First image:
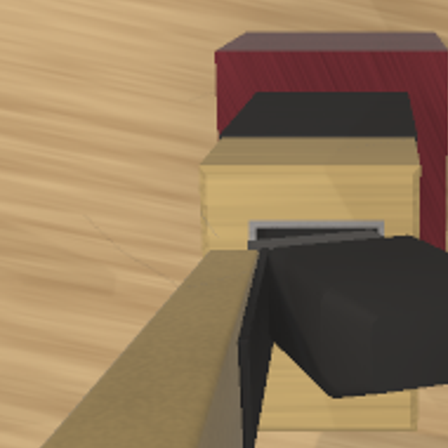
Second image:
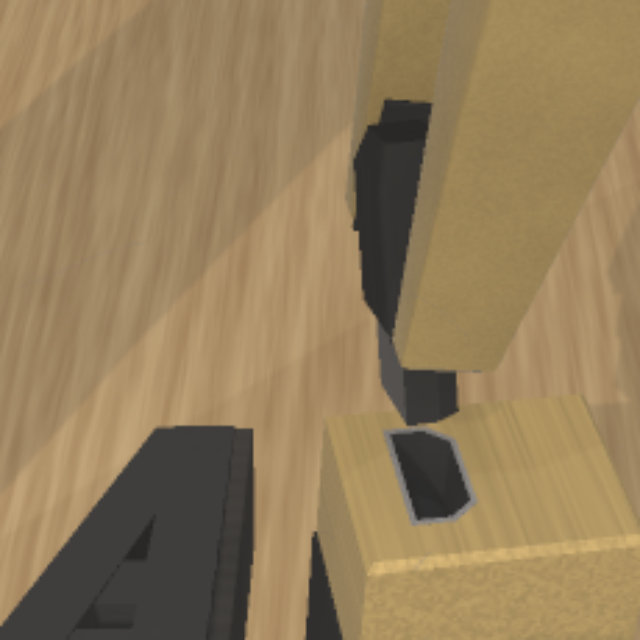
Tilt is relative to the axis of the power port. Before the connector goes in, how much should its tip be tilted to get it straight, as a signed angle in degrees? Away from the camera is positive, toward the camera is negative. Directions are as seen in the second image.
+20°
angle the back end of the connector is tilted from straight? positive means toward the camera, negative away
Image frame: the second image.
-20°
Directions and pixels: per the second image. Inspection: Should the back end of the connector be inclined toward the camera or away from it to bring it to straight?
The back end should be inclined 20° toward the camera.
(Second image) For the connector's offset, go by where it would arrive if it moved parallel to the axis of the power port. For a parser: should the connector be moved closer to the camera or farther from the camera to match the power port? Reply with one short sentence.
It should be moved farther from the camera.
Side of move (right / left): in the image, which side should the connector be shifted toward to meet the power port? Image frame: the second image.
Right
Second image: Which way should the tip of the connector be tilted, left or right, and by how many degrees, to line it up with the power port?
Left, 9 degrees
